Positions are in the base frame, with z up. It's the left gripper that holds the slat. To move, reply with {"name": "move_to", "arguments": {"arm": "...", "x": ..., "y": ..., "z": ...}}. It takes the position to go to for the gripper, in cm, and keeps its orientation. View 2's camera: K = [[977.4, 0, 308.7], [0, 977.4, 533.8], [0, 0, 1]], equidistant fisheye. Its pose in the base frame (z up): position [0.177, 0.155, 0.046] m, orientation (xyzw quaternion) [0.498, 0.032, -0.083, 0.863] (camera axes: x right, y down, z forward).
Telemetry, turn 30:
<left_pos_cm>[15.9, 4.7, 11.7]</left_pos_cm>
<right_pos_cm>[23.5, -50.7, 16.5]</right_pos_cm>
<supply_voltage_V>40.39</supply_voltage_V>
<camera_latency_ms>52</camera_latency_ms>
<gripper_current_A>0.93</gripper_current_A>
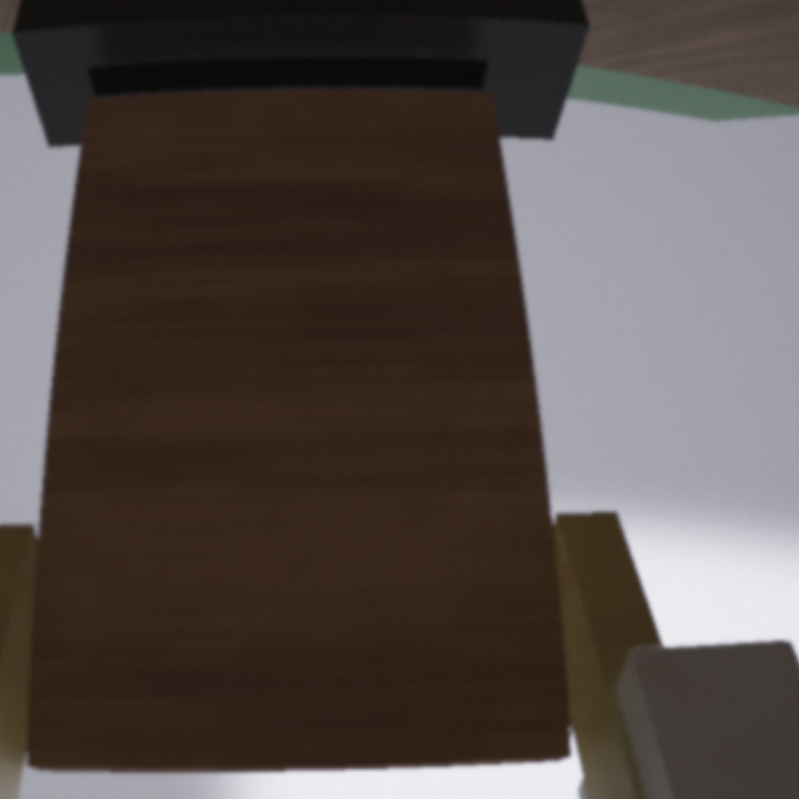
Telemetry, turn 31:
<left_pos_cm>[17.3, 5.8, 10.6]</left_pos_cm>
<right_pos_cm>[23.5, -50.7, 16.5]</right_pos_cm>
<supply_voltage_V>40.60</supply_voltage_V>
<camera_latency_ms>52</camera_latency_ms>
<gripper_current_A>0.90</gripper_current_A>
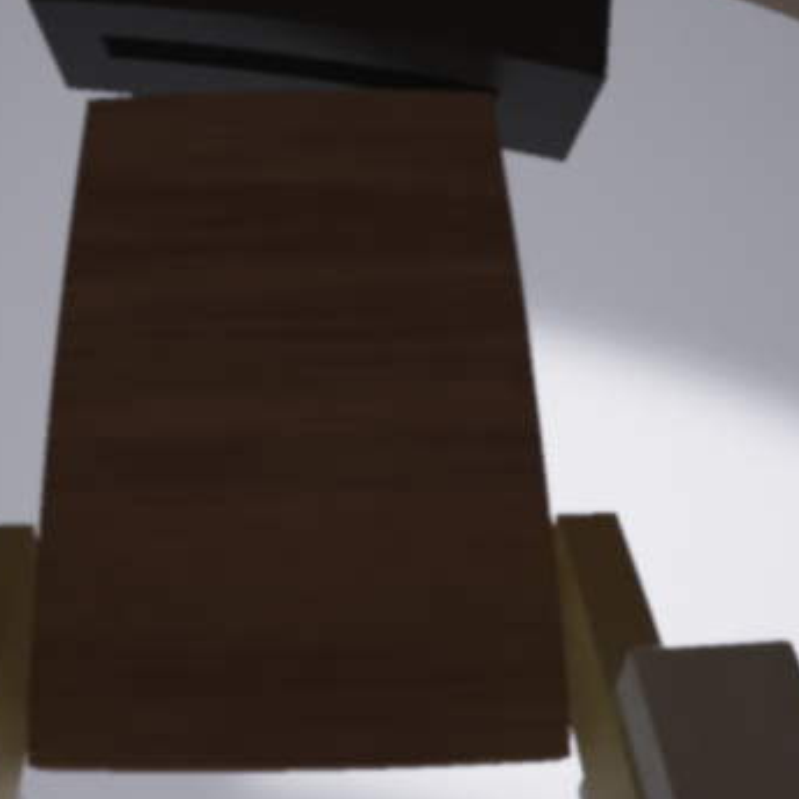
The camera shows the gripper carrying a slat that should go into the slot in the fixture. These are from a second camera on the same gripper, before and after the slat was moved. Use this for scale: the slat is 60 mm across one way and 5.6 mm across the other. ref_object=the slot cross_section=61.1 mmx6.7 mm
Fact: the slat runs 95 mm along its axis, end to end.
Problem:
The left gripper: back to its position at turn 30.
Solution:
{"name": "move_to", "arguments": {"arm": "left", "x": 15.9, "y": 4.7, "z": 11.7}}
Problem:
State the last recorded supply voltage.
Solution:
40.60 V
